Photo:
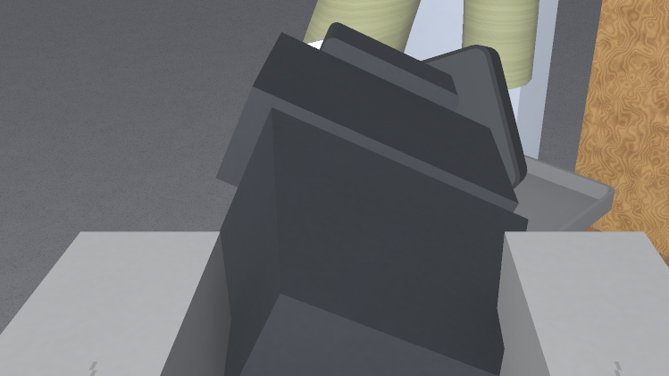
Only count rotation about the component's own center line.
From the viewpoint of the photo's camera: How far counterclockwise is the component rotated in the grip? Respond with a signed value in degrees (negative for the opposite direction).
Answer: -25
